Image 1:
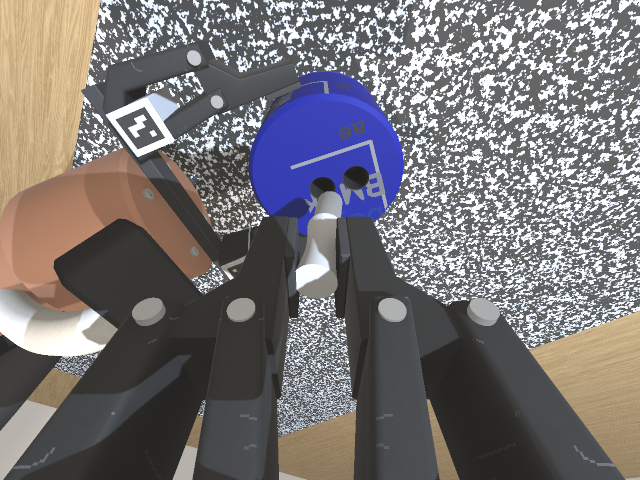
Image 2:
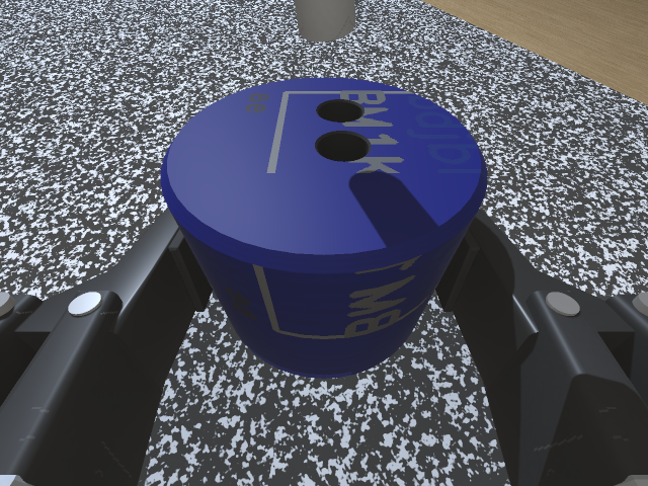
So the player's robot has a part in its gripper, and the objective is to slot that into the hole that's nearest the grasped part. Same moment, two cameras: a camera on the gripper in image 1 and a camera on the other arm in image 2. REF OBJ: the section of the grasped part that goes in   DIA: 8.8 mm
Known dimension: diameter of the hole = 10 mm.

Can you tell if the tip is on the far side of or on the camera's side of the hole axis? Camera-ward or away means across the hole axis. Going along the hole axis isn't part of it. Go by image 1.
camera's side

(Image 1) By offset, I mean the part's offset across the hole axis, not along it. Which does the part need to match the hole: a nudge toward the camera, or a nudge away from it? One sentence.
It needs a nudge away from the camera.
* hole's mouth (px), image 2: [342, 145]
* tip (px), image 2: [327, 29]
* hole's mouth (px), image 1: [322, 188]

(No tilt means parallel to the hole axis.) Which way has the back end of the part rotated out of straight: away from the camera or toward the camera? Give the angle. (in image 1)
Toward the camera, 5°
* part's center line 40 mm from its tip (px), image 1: [316, 275]
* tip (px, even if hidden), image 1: [330, 202]
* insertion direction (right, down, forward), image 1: [-0.01, -0.62, 0.79]
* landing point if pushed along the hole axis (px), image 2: [326, 134]
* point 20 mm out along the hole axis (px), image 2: [349, 17]

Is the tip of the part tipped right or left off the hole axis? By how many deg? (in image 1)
right, 7 degrees

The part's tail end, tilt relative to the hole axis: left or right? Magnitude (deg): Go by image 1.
left, 7 degrees
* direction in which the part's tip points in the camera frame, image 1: [0.11, -0.55, 0.83]
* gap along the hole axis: 17.6 mm
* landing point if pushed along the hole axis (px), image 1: [328, 179]
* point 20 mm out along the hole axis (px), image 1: [323, 215]
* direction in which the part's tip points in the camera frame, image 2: [0.11, 0.57, 0.81]
